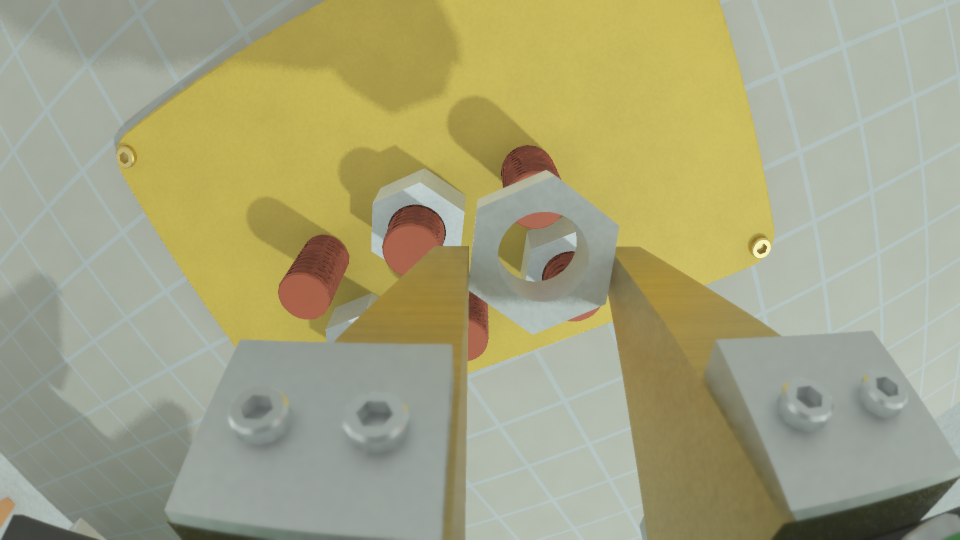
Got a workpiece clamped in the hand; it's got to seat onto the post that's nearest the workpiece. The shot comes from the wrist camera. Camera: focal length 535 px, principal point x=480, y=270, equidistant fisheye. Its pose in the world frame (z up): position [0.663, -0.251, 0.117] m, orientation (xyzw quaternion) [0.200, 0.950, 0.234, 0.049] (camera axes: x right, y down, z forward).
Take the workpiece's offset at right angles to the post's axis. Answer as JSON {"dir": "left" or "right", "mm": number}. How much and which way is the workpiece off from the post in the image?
{"dir": "left", "mm": 1.7}
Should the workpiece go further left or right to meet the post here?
right
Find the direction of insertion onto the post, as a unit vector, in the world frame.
[0.00, 0.00, -1.00]
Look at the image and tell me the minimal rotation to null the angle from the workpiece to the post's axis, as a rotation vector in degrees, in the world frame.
[-12, 5, 0]
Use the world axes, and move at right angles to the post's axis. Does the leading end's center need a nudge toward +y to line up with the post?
Yes
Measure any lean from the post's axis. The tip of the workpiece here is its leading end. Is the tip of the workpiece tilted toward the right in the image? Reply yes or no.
no
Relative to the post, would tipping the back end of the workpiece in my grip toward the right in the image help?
No
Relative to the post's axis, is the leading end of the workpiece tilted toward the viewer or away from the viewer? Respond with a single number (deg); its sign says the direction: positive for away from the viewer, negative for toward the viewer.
13
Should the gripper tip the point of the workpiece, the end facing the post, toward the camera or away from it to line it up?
Toward the camera
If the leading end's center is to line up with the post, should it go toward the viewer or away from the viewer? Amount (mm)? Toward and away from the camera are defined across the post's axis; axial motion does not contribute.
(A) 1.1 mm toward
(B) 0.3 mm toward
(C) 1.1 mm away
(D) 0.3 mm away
C
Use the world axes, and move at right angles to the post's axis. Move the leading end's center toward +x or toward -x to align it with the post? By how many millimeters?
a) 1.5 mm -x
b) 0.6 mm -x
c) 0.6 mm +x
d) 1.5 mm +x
a
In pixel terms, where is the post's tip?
x=536, y=201
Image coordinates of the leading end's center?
x=536, y=242
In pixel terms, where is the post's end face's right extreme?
x=566, y=193
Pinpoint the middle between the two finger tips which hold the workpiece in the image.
x=538, y=257
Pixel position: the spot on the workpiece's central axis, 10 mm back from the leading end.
x=543, y=257
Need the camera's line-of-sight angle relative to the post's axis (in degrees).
21°
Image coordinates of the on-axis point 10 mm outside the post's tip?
x=542, y=221
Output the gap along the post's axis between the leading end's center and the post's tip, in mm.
19.5 mm
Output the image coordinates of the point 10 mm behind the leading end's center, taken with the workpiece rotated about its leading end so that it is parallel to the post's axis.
x=543, y=273
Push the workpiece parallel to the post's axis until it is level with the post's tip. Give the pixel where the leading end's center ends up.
x=526, y=198
